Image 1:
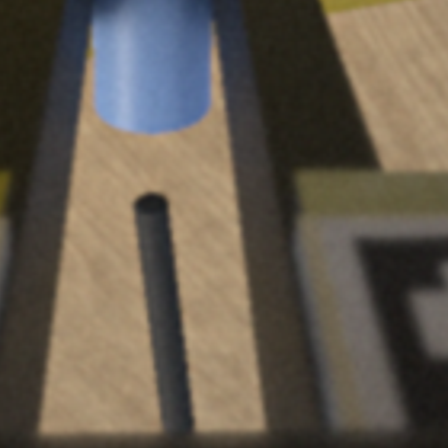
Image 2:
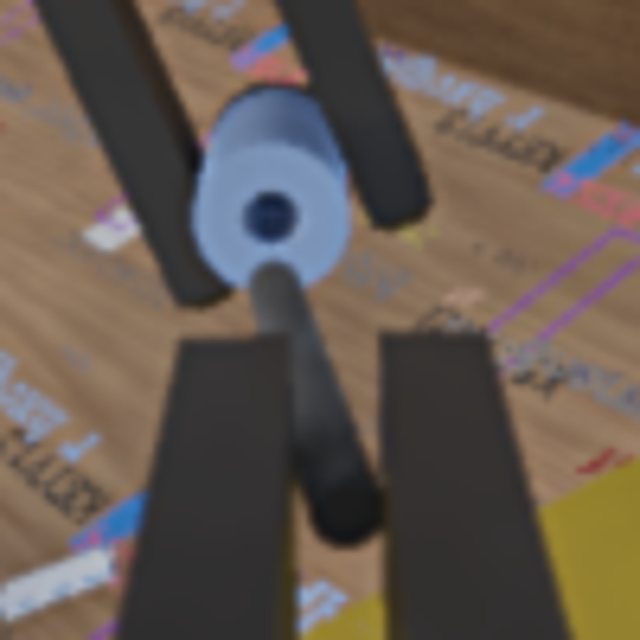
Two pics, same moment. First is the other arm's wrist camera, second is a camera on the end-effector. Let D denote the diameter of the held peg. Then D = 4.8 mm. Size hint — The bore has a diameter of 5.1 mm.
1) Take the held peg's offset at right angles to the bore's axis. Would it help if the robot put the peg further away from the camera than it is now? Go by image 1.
No
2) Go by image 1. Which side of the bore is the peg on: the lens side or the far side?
the far side
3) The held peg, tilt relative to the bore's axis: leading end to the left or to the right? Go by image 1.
left
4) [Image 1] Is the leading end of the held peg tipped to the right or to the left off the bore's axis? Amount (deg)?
left, 6°
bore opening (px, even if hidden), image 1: (152, 102)
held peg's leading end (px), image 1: (150, 200)
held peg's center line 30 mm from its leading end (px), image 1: (173, 386)
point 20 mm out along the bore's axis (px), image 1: (152, 237)
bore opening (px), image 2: (272, 219)
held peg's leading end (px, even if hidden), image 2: (273, 285)
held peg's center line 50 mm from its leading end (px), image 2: (331, 463)
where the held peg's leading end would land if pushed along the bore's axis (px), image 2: (277, 237)
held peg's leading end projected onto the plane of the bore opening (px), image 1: (150, 94)
